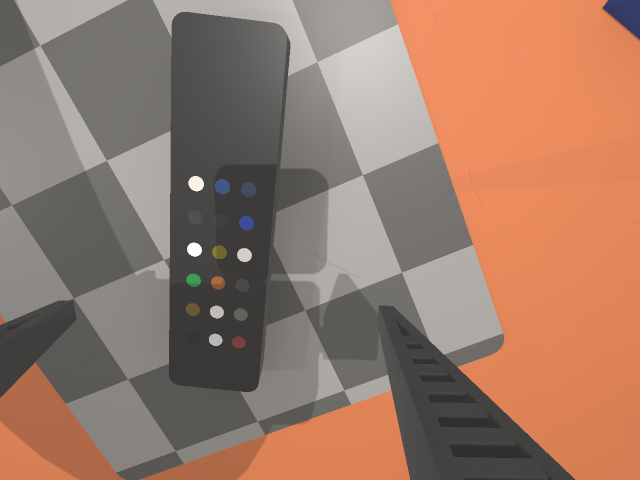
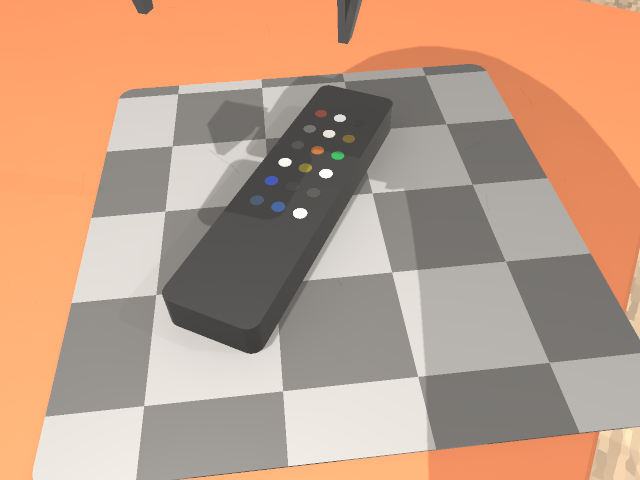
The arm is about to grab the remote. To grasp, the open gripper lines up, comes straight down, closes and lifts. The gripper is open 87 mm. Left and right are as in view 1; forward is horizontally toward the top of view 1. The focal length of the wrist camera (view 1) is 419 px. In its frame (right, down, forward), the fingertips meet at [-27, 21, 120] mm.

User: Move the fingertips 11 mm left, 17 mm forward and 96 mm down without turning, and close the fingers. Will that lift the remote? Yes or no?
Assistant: Yes

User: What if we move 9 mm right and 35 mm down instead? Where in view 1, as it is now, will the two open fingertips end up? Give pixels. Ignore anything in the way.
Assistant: [152, 266] and [390, 270]

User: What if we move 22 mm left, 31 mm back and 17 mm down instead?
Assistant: [56, 368] and [305, 373]
